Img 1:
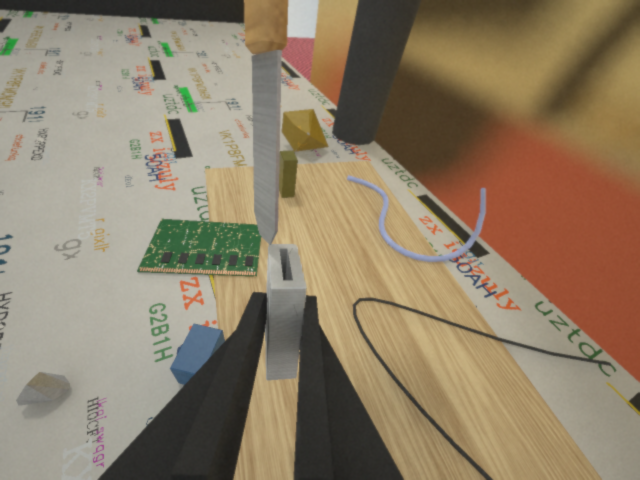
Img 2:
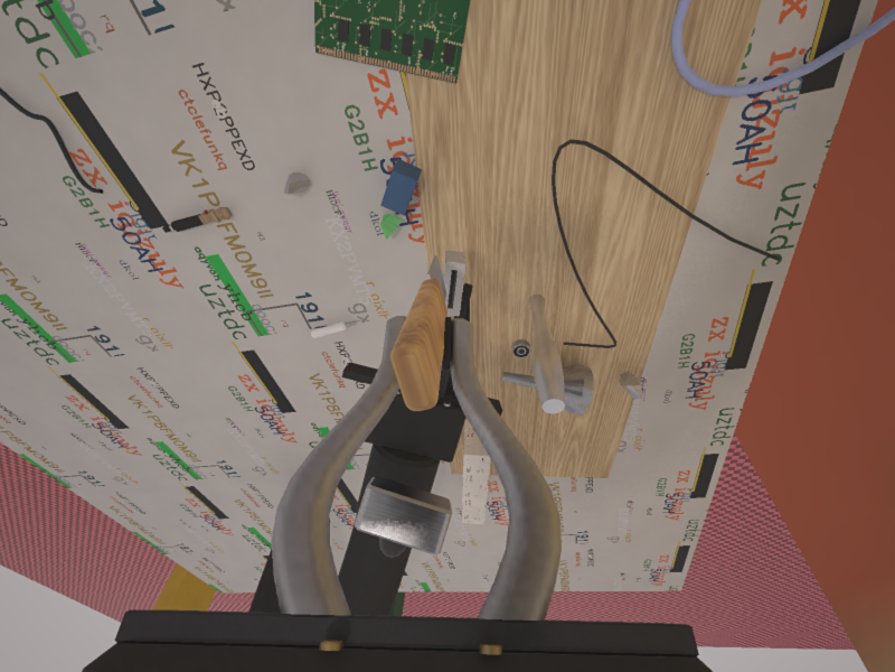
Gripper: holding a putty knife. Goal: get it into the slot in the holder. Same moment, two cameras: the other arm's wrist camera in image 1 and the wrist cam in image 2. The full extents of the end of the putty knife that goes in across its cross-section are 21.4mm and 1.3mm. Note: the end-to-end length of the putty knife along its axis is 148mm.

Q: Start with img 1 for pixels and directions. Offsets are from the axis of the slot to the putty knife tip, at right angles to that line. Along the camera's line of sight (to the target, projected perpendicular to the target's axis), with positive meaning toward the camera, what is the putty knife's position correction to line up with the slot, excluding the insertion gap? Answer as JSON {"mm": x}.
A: {"mm": 10}
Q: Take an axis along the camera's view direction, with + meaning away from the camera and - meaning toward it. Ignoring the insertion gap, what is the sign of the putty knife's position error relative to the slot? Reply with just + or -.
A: +
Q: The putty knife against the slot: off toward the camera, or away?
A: away
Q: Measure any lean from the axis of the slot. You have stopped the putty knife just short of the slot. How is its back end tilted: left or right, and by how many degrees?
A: Left, 2°
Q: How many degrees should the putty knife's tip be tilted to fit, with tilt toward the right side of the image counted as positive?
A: -2°
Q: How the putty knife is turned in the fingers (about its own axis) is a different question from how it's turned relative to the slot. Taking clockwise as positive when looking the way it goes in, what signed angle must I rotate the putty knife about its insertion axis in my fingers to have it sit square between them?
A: 17°
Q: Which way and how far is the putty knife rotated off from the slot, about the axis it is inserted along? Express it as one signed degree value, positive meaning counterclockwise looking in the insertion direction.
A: +21°
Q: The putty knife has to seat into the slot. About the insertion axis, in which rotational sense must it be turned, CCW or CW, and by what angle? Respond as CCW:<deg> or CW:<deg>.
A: CW:21
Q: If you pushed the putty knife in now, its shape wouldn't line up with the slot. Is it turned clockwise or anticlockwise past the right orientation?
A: It's turned anticlockwise past it.
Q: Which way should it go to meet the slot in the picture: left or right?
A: Right
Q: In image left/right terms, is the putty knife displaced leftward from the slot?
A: Yes
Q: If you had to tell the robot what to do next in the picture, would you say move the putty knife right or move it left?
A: I'd say move it right.
